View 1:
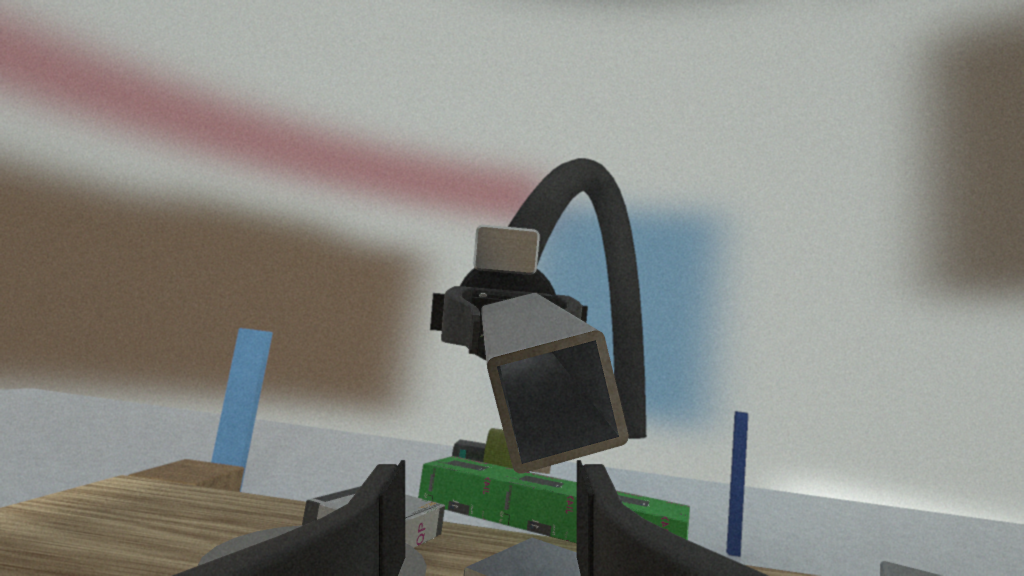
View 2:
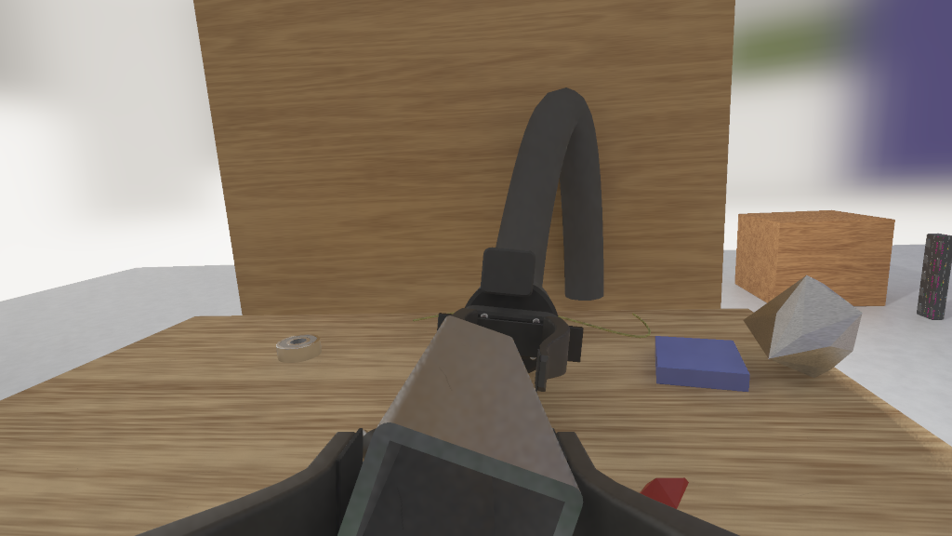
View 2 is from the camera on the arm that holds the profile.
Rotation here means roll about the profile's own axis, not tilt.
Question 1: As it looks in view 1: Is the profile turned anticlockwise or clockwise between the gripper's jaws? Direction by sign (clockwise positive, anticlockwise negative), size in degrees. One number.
-19.3

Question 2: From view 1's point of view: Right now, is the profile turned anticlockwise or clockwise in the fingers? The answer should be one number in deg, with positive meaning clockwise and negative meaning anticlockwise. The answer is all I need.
-19.3
